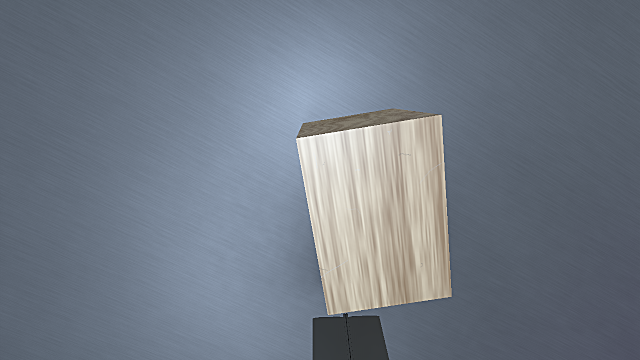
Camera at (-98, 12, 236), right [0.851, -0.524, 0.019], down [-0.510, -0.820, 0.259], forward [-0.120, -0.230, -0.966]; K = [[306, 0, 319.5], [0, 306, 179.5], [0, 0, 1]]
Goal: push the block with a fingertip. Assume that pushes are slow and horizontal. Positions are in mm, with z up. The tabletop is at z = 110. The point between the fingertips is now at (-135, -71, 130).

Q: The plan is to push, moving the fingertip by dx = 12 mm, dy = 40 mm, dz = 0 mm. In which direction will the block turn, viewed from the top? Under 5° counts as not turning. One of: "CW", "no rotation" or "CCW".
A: CW
